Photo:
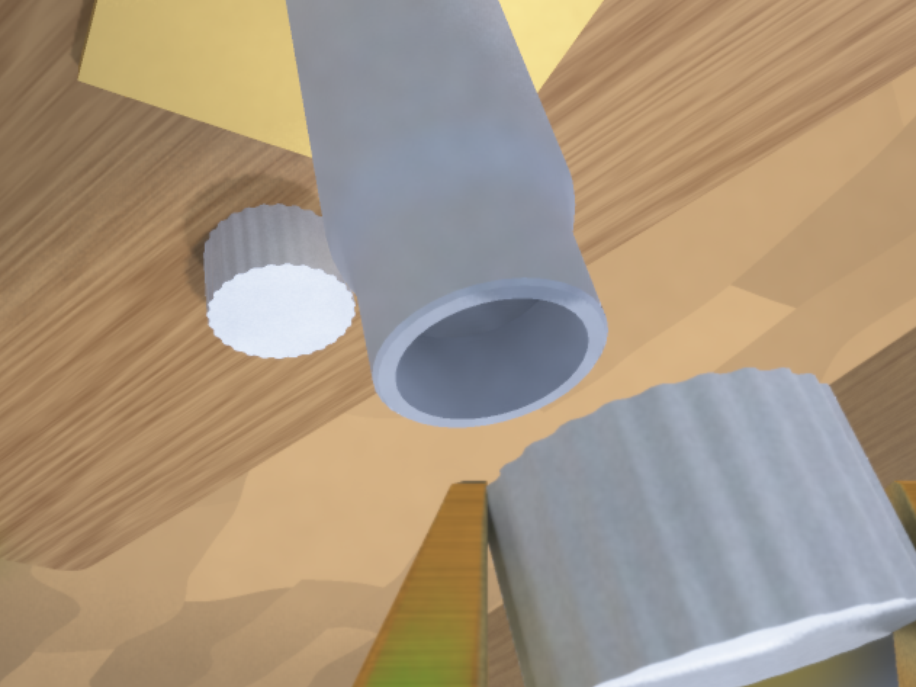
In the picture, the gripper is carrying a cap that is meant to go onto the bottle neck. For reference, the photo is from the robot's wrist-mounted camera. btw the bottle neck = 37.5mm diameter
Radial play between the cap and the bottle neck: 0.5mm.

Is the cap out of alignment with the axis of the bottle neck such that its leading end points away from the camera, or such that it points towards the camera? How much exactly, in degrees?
towards, 3°
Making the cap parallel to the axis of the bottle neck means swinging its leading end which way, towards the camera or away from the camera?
away
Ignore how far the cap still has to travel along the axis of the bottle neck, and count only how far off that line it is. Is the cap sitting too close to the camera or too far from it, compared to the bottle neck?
Too close
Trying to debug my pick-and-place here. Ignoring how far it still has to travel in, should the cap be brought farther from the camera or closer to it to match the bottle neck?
Farther
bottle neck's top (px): (493, 364)
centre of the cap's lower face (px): (654, 468)
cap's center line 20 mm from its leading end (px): (715, 631)
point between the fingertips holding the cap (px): (687, 486)
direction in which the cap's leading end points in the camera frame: [-0.24, -0.85, 0.47]
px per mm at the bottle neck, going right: 6.4
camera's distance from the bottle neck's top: 12.3 cm
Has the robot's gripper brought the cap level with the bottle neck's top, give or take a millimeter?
no
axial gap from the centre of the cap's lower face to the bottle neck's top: 30 mm
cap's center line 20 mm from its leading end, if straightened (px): (716, 629)
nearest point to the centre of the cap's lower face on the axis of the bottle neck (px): (544, 541)
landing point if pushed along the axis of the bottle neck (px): (582, 283)
